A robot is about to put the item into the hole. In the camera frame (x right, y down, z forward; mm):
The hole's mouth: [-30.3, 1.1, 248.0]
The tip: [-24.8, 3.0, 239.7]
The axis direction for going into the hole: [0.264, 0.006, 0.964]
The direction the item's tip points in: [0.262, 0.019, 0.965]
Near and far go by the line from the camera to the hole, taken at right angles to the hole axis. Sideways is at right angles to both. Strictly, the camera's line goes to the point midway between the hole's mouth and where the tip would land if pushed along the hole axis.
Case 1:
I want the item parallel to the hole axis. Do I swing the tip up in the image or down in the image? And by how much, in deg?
up, 1°

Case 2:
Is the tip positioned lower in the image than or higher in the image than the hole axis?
lower

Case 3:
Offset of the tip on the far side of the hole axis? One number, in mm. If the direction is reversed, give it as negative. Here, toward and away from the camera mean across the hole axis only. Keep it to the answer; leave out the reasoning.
-7
